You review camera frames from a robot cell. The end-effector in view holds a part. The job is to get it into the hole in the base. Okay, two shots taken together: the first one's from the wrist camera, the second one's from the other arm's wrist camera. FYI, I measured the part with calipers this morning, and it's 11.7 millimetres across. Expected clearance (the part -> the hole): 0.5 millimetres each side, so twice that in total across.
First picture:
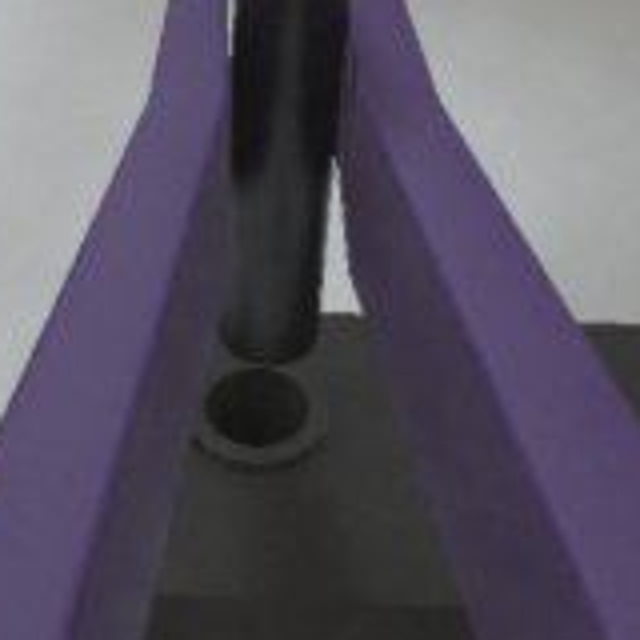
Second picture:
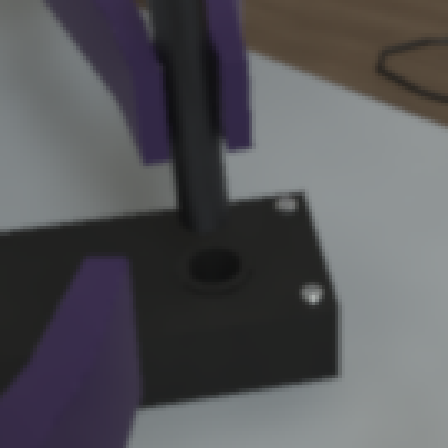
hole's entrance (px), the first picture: [256, 406]
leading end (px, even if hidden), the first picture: [267, 336]
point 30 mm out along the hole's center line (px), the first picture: [260, 209]
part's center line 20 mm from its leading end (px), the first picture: [277, 201]
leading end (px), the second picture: [205, 220]
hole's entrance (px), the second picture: [214, 265]
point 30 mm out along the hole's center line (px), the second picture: [206, 162]
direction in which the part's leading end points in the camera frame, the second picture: [0.02, 0.79, 0.62]
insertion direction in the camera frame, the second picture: [-0.02, 0.79, 0.62]
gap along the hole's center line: 12.6 mm
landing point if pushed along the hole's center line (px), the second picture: [208, 262]
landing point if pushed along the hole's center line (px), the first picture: [265, 415]
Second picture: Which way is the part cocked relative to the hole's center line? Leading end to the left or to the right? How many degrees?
2° right
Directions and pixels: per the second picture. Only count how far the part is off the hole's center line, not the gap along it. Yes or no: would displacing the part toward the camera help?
Yes
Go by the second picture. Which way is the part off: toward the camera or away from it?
Away from the camera, 1.3 mm.
